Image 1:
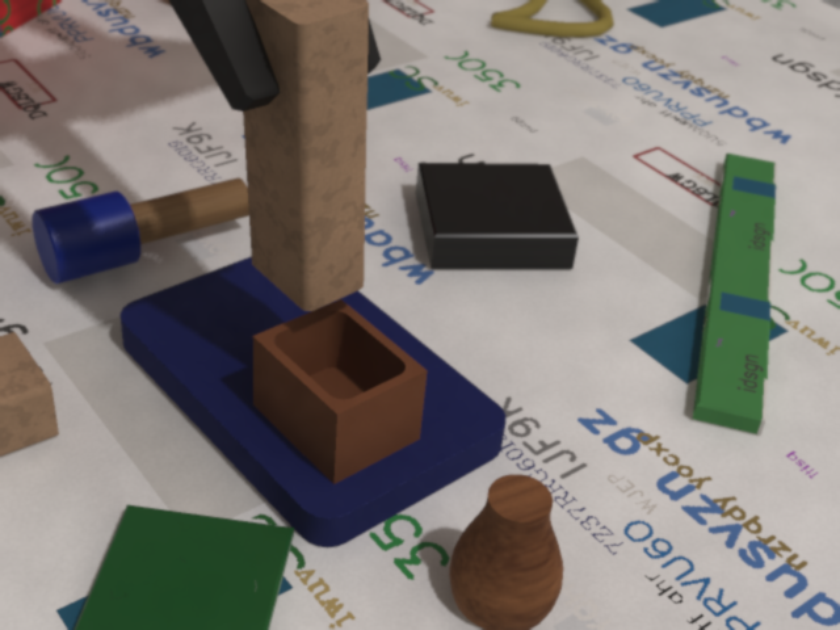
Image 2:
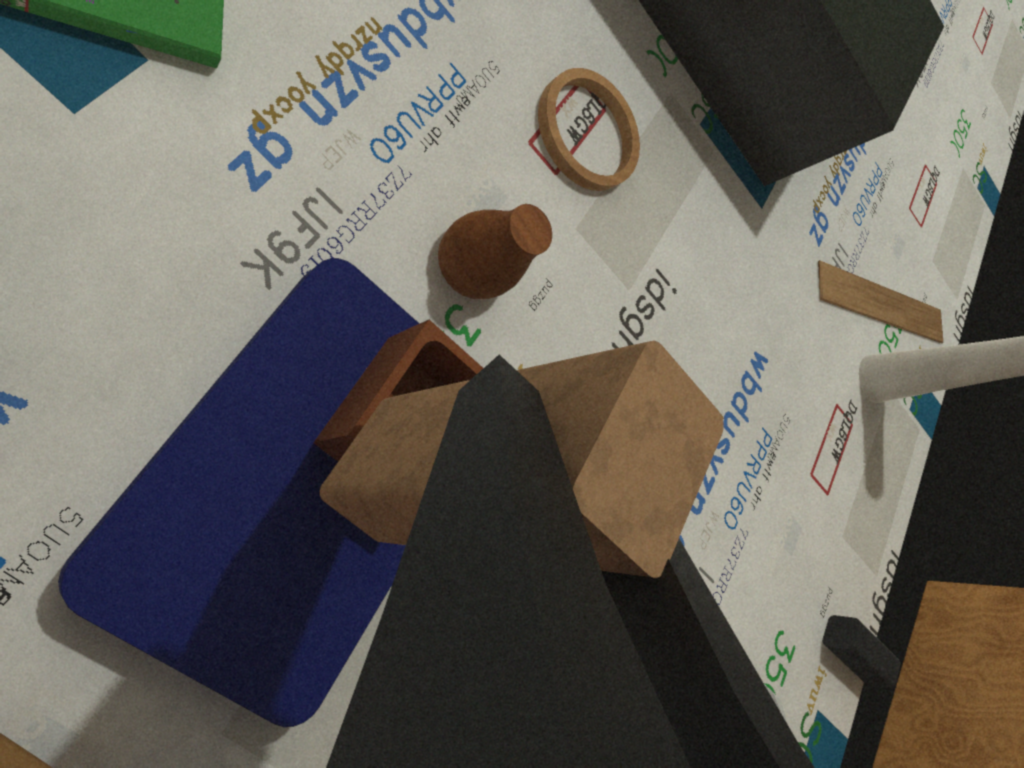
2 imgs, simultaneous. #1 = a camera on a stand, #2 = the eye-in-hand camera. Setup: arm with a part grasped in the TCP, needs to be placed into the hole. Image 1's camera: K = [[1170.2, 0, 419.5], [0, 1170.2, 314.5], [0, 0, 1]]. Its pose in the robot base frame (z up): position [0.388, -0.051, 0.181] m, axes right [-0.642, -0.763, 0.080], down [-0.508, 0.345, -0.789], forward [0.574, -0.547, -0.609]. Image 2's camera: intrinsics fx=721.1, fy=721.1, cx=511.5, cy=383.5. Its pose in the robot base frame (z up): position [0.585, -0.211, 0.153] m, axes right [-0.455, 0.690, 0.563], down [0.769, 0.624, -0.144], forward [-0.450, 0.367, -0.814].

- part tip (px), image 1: (307, 273)
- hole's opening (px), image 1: (339, 353)
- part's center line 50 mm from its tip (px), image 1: (302, 57)
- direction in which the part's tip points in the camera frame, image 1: [-0.04, 0.77, 0.64]
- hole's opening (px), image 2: (434, 410)
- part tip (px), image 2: (385, 468)
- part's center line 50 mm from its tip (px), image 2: (576, 459)
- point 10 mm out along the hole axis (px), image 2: (459, 404)
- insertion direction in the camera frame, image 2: [-0.56, 0.14, 0.81]
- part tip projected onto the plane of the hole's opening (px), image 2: (367, 470)
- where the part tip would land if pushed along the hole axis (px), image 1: (306, 302)
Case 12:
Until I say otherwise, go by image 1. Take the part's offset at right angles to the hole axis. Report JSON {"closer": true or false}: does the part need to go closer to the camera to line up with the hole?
{"closer": true}
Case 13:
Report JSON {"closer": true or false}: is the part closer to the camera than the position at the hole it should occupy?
{"closer": false}
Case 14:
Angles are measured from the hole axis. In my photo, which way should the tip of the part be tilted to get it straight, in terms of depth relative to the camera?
Toward the camera
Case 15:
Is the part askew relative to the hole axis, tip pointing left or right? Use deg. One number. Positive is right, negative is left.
2.1
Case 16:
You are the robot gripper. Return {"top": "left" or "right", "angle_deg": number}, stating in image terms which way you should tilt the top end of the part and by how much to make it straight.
{"top": "right", "angle_deg": 2.1}
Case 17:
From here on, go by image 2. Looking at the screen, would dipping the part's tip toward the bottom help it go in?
Yes
